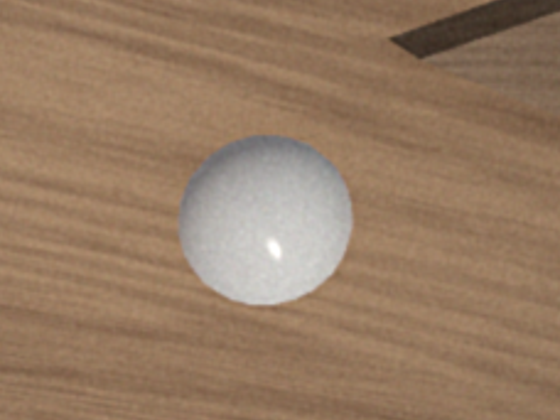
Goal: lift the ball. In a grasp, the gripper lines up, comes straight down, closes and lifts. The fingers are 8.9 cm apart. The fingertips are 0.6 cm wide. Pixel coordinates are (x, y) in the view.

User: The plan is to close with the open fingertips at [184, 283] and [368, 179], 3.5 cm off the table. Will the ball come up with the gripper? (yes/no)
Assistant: yes
